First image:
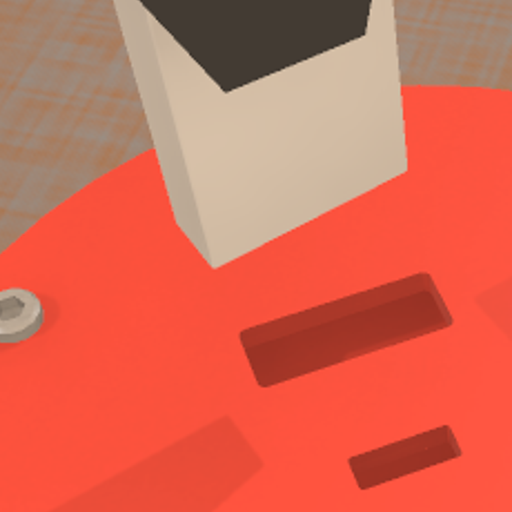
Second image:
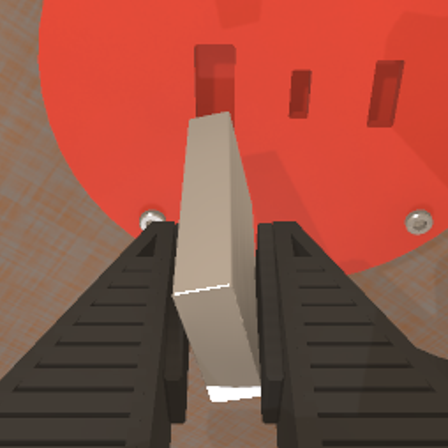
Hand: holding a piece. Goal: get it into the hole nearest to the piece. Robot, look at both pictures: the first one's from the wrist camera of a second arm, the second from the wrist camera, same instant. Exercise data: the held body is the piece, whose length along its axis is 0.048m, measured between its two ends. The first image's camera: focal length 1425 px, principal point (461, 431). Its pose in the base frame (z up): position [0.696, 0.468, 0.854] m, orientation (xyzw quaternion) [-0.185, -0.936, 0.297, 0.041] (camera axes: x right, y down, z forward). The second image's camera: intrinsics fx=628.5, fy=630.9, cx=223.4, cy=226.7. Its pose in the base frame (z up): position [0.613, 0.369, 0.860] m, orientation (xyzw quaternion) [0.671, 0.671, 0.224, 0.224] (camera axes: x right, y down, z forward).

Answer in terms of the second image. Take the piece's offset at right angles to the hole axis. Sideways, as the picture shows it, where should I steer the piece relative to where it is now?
Further left

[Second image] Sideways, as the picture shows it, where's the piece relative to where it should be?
Too far right

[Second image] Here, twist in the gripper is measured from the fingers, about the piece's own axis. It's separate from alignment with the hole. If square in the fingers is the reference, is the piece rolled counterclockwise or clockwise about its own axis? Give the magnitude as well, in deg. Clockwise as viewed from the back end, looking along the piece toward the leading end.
12.8° counterclockwise

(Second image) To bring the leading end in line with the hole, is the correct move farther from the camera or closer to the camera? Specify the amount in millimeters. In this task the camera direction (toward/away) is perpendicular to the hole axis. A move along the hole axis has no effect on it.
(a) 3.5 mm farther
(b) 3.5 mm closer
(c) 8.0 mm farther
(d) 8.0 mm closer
b

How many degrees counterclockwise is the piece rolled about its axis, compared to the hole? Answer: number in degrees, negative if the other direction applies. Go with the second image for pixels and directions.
12.8
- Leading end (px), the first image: (293, 195)
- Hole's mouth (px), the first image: (346, 328)
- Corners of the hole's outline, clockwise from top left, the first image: (237, 331), (427, 270), (455, 324), (259, 389)
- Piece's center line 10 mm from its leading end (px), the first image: (279, 119)
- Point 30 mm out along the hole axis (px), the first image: (315, 131)
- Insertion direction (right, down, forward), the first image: [0.03, 0.57, 0.82]
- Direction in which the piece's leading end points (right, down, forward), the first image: [0.03, 0.57, 0.82]
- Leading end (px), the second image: (221, 165)
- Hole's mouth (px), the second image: (214, 94)
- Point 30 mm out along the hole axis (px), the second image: (213, 164)
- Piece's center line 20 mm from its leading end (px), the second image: (221, 226)
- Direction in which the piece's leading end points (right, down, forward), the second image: [0.00, -0.60, 0.80]
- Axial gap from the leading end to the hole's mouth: 24.2 mm
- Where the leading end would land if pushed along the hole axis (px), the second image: (222, 109)
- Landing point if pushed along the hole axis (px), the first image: (321, 348)

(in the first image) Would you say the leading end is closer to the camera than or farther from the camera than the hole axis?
Closer
